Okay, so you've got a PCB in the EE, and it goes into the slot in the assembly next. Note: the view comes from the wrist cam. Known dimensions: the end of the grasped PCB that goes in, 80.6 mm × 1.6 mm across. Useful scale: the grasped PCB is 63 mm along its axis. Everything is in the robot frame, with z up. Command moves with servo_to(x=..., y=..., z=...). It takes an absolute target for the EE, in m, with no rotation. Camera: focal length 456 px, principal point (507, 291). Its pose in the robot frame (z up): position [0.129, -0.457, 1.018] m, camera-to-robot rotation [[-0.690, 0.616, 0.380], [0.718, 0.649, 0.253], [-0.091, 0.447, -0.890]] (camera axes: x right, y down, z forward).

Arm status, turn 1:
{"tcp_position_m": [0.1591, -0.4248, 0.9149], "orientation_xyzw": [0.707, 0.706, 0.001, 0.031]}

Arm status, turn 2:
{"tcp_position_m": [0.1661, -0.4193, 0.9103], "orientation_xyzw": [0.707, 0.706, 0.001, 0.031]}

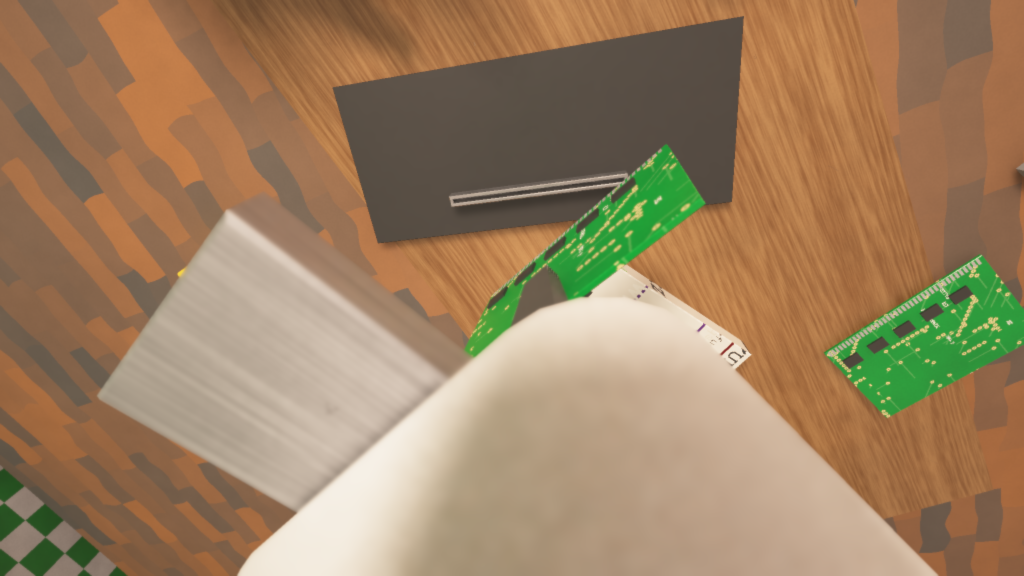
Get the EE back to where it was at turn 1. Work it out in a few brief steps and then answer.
Now at [0.1661, -0.4193, 0.9103]
Move by [-0.0070, -0.0055, 0.0046]
x: 0.1661 - 0.0070 = 0.1591
y: -0.4193 - 0.0055 = -0.4248
z: 0.9103 + 0.0046 = 0.9149
Final answer: servo_to(x=0.1591, y=-0.4248, z=0.9149)
